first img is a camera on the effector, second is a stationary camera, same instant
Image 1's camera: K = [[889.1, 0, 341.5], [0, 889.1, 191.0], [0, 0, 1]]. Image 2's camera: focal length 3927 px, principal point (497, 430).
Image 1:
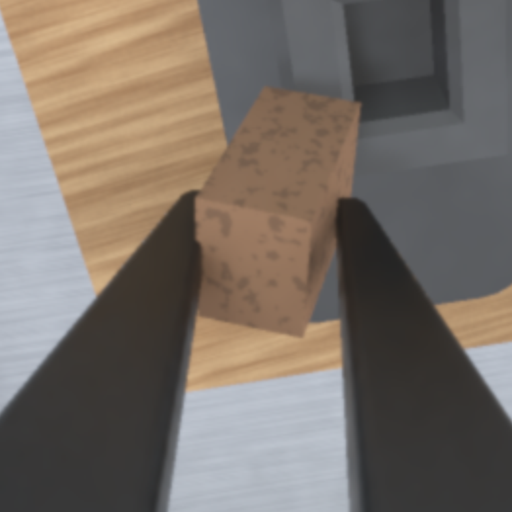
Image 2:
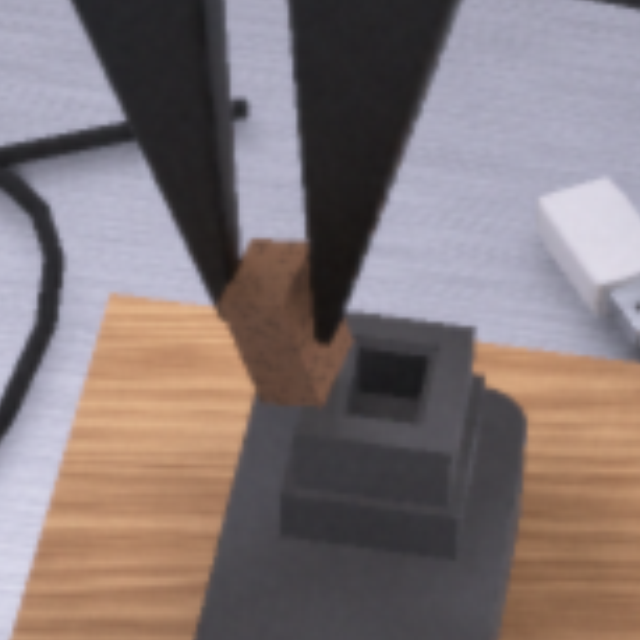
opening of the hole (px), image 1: (400, 64)
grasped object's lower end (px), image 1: (308, 150)
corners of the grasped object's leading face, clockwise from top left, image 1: (264, 85), (360, 102), (349, 209), (261, 192)
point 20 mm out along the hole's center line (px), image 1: (431, 145)
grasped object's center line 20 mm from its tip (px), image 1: (259, 254)
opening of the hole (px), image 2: (387, 379)
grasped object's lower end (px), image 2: (307, 372)
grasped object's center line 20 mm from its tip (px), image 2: (270, 284)
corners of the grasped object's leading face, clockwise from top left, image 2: (292, 338), (353, 341), (322, 407), (261, 403)
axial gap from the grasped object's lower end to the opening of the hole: 5.9 mm
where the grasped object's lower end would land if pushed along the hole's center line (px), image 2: (306, 397)
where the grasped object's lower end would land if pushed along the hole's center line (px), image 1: (305, 126)
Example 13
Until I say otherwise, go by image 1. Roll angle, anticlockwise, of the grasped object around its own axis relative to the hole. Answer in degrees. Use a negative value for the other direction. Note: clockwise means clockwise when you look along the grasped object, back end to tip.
-11.0
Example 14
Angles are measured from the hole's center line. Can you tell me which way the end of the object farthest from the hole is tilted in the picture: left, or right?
Left
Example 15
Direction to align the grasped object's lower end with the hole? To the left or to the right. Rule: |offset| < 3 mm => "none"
right
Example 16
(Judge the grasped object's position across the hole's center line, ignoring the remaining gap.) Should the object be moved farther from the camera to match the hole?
No
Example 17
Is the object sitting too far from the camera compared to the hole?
Yes
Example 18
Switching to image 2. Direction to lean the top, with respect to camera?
Toward the camera.
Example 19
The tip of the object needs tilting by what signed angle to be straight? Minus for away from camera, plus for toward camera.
-2.2°
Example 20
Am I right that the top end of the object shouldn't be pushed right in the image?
No
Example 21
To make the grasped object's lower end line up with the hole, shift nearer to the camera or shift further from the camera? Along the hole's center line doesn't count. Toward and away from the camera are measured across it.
further
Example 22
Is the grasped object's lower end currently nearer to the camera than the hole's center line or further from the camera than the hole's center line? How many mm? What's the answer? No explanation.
nearer, 4.8 mm
